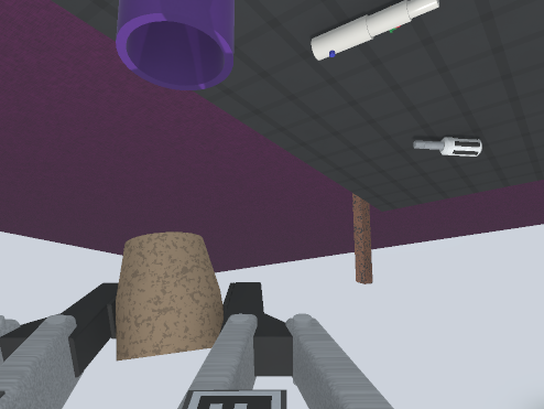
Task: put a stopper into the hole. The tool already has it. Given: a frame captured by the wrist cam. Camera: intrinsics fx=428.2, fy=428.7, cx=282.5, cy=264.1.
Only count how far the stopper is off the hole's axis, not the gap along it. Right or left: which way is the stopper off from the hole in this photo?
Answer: It's off to the left.
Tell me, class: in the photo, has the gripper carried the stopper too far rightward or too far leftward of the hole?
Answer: It has carried it too far leftward.
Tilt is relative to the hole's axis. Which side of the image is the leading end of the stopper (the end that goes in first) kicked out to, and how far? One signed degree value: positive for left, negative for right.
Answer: 7.6°
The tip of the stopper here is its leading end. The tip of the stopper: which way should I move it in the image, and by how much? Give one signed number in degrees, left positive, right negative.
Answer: -7.6°
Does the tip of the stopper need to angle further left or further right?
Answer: Further right
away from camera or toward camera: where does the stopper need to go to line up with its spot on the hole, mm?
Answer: toward camera, 5.7 mm
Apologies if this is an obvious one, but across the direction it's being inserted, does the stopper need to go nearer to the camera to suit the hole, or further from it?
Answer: nearer
